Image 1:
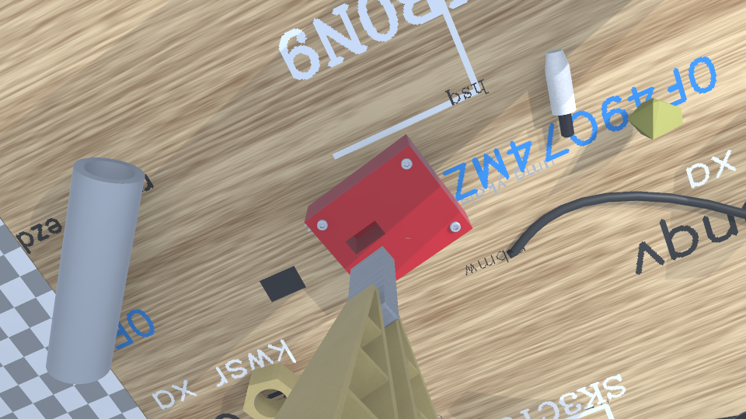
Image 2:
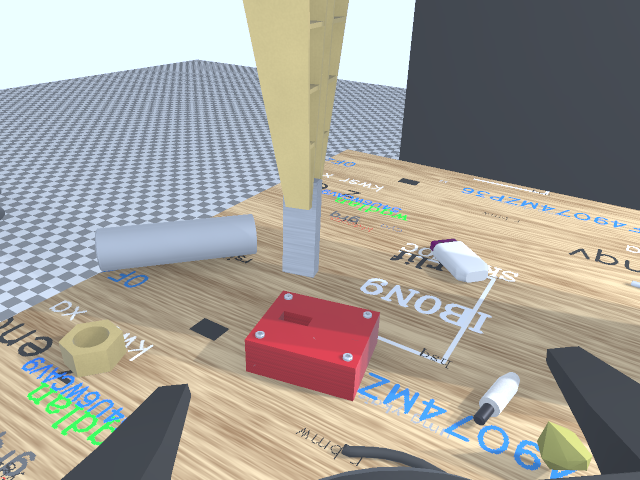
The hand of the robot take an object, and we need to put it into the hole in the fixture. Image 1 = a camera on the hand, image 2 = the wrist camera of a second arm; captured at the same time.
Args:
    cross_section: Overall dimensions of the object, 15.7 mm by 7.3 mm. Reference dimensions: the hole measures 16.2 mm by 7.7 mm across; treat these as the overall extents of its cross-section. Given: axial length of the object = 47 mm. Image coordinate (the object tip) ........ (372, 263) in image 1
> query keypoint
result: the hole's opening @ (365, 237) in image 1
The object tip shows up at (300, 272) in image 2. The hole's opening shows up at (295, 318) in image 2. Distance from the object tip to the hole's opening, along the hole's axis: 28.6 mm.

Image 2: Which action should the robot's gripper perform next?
Move the object 2 mm to the left and 2 mm further from the camera. Then slide it straight in.

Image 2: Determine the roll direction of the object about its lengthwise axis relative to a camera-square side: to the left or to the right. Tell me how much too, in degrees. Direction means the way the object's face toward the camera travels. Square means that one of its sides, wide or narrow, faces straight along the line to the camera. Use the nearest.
Left, 19.7 degrees

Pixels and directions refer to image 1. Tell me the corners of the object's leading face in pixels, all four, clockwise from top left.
(353, 268), (382, 247), (391, 258), (362, 279)

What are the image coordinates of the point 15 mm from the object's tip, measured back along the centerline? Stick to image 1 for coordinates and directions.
(372, 280)

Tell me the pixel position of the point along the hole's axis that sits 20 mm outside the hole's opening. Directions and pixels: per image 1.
(365, 257)

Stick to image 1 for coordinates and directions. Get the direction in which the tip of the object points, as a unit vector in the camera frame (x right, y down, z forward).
[0.00, -0.32, 0.95]

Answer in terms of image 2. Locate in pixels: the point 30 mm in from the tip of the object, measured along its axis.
(302, 215)

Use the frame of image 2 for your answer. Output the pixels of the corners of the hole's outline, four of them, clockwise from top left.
(284, 310), (312, 317), (307, 326), (277, 319)

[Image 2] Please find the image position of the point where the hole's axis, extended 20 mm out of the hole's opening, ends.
(295, 285)

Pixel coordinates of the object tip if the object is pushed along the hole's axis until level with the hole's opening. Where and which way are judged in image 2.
(300, 320)

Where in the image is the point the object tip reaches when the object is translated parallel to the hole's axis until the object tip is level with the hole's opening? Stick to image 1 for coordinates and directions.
(371, 235)

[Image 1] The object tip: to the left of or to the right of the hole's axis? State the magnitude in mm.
Right, 3 mm
